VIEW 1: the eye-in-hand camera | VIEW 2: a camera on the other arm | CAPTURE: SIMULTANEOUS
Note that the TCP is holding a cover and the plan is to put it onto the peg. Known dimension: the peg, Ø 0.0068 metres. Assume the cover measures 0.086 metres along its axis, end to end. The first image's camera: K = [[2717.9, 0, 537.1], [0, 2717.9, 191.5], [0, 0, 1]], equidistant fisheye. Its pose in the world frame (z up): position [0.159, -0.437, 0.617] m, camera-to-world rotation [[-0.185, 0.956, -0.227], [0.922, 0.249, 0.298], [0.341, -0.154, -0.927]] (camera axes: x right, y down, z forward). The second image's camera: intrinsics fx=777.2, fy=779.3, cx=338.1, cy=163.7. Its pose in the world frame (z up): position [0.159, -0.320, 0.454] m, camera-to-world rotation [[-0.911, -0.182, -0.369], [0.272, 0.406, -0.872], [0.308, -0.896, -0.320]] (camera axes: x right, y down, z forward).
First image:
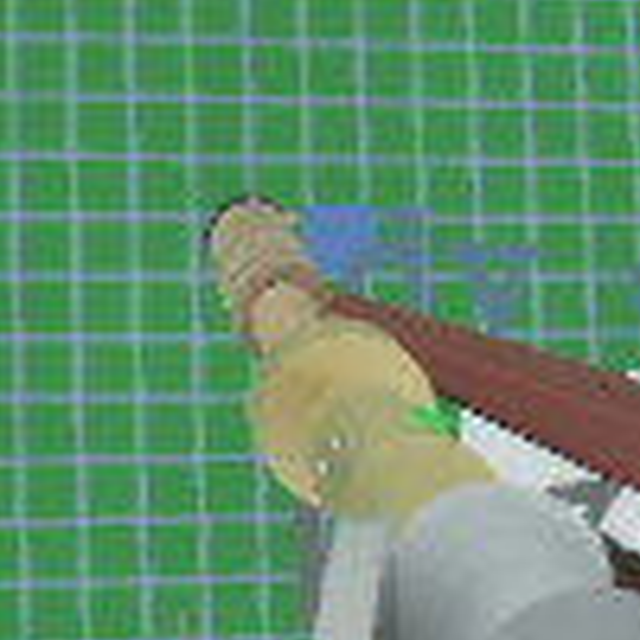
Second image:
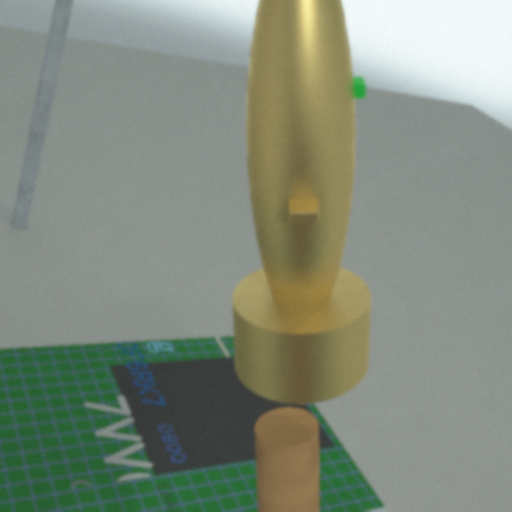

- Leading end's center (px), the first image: (332,402)
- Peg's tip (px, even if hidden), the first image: (327,412)
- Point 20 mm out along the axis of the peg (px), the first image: (348,458)
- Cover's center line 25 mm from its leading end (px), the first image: (383,469)
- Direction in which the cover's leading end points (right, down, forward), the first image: [-0.22, -0.12, 0.97]
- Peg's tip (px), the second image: (286,426)
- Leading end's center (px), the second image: (302,362)
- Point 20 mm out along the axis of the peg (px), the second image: (282,251)
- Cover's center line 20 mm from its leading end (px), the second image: (301,185)
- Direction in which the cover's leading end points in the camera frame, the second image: [-0.01, 0.93, 0.36]
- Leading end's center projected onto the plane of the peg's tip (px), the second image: (303,419)
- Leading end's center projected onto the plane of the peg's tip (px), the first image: (325,388)
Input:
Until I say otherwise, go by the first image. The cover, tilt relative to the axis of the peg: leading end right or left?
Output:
Left
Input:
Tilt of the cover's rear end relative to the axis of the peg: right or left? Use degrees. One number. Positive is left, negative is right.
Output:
-4
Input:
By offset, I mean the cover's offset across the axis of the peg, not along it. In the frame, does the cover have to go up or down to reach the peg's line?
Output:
It has to go down in the frame.
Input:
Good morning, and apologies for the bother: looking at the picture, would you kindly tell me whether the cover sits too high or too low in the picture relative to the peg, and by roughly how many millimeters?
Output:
Too high, by 2.0 mm
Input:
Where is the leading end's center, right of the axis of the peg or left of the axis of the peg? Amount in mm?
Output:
0.1 mm left
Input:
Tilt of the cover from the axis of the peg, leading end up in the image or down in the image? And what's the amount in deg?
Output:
1° up
